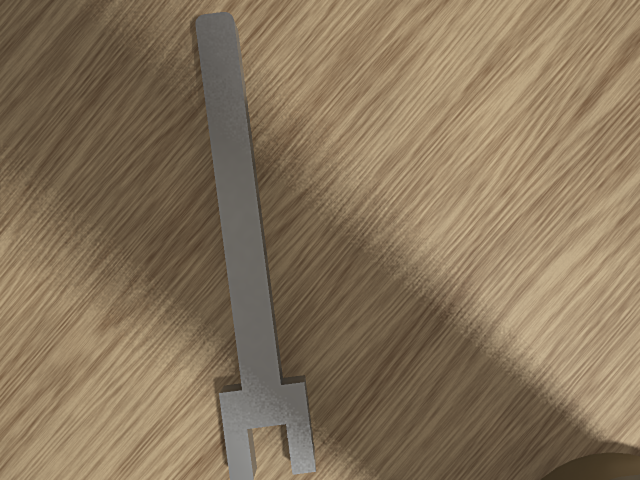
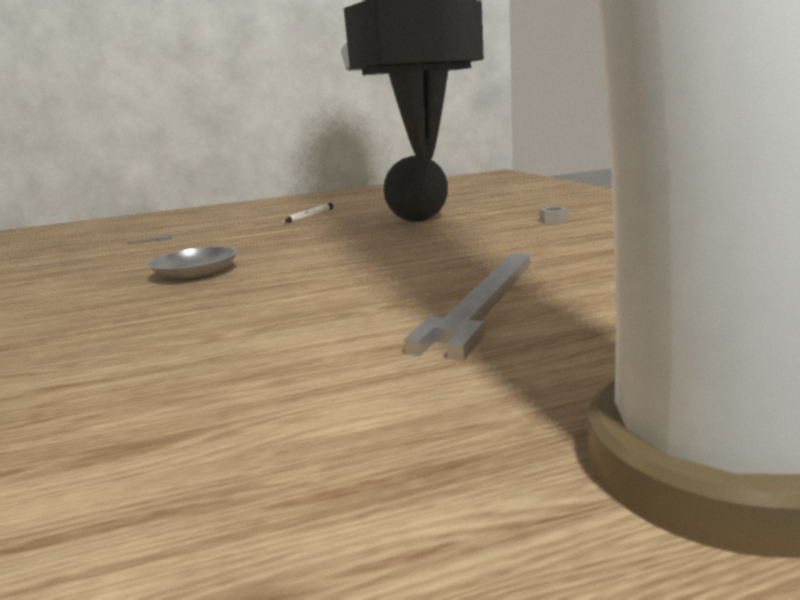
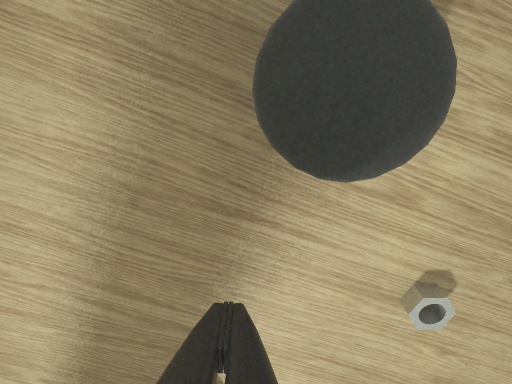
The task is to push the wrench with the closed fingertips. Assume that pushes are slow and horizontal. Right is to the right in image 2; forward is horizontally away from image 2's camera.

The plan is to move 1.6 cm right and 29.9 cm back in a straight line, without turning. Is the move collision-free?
Yes.
